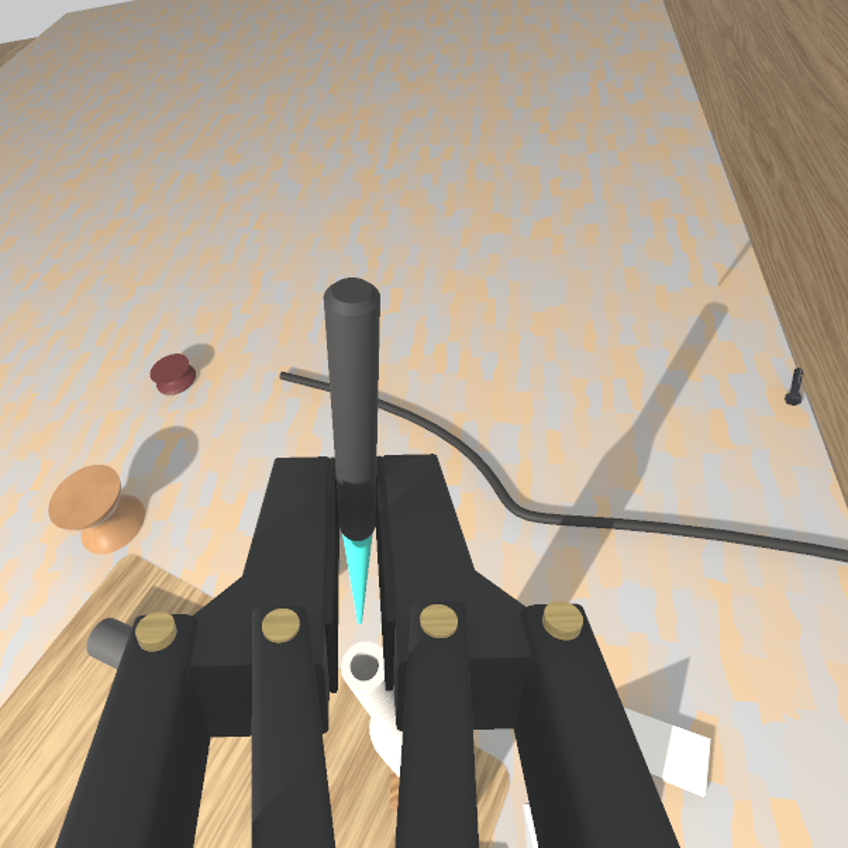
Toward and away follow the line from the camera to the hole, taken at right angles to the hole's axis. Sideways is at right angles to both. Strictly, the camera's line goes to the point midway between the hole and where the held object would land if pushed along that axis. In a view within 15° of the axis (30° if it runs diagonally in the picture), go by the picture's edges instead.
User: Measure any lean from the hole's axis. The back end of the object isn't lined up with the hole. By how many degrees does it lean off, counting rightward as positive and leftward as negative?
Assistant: +9.2°
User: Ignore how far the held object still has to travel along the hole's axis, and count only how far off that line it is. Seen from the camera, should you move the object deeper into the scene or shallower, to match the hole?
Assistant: Shallower
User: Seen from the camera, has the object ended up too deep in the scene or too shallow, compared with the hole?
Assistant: Too deep
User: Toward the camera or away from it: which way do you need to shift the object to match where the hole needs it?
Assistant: Toward
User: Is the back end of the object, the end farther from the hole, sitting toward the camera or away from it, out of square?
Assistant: Toward the camera
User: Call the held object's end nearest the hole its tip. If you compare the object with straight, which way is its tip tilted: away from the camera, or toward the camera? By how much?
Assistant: Away from the camera, 5.3 degrees
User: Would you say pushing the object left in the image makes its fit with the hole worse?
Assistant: No
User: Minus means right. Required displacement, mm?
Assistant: 4.4 mm
